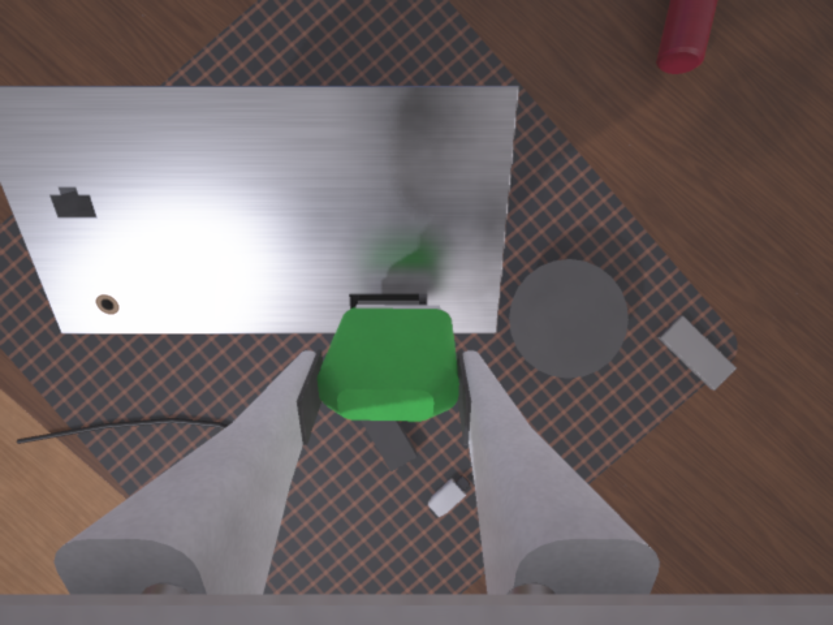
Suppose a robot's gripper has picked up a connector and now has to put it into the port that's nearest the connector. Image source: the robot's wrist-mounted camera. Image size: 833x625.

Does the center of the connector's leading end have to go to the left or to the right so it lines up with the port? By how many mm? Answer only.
Left, 3.6 mm
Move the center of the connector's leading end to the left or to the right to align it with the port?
Left
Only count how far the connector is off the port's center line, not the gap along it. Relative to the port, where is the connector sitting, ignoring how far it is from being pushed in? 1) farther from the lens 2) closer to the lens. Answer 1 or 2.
2
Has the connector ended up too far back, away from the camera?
No
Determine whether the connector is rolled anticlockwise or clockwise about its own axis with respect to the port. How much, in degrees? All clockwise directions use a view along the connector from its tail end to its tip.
0°
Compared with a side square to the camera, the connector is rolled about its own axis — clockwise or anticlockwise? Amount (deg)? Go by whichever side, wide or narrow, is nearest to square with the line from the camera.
Anticlockwise, 9°
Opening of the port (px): (388, 304)
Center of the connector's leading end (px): (398, 315)
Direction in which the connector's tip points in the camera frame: [0.03, -0.43, 0.90]
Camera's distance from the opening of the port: 14.0 cm
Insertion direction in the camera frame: [0.00, -0.43, 0.90]
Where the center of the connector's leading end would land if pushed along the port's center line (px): (399, 302)
